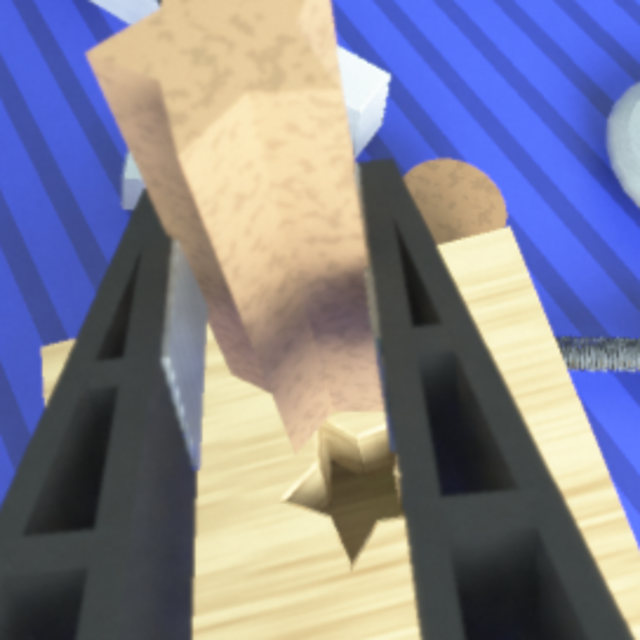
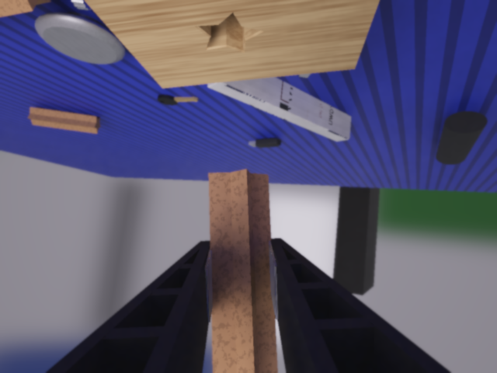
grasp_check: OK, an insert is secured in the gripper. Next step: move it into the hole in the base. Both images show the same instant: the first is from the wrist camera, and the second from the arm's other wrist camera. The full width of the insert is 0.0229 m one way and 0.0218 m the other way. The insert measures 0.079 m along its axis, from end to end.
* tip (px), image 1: (315, 366)
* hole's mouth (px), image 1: (355, 480)
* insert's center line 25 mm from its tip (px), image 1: (294, 293)
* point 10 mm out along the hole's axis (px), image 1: (350, 464)
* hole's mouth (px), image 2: (228, 35)
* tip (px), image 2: (236, 175)
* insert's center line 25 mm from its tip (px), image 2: (238, 242)
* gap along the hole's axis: 5.74 cm
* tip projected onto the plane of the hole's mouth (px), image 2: (231, 35)
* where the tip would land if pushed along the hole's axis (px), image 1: (348, 481)
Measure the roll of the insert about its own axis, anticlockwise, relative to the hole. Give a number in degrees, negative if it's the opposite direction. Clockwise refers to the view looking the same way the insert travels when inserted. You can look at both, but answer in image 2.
-8.4
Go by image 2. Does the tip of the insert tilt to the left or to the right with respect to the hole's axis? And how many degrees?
0.0°
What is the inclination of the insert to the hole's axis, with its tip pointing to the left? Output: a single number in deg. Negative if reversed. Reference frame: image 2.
0.0
